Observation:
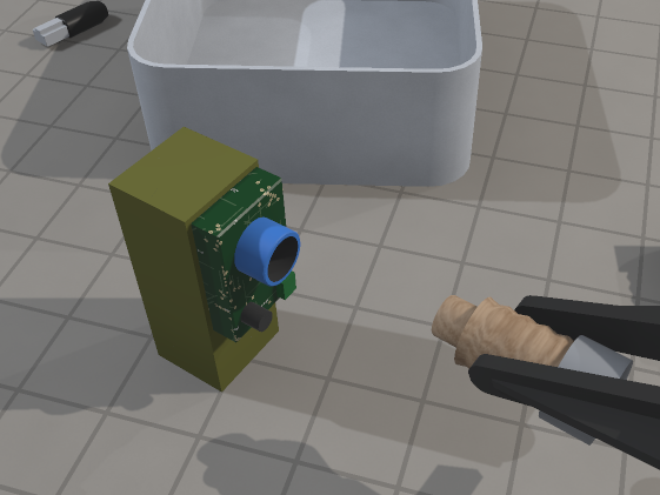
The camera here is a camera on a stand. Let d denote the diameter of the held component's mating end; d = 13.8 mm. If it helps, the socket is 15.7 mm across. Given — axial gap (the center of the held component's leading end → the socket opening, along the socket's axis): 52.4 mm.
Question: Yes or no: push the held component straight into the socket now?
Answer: No. Move the held component 6.2 mm toward the bottom of the picture and 8.2 mm nearer to the camera. Then guide it straight in.
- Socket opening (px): (283, 259)
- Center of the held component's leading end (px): (443, 314)
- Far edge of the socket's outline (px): (293, 263)
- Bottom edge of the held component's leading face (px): (433, 333)
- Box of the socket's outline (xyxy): [267, 236, 298, 281]
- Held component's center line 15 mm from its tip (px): (486, 337)
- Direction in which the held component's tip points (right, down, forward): [-0.82, -0.42, 0.39]
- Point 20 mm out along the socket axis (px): (335, 285)
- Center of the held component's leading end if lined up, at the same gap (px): (426, 330)
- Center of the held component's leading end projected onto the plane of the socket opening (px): (302, 246)
